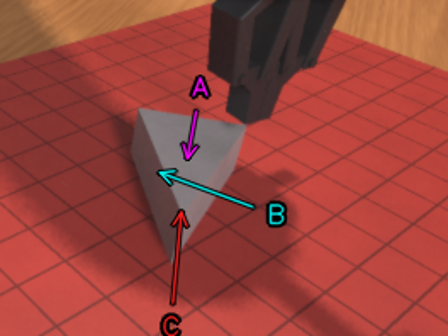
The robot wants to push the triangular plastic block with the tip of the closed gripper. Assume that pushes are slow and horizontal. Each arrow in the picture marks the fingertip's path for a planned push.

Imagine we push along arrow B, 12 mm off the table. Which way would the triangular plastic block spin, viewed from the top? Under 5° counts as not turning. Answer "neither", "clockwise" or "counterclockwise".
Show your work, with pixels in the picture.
The push goes from (253, 207) to (160, 172).
In the picture, it goes mostly left.
The center of mass is at (183, 168).
The push's line passes below the center of mass.
Pushing left, below the center of mass, turns it clockwise.
Answer: clockwise
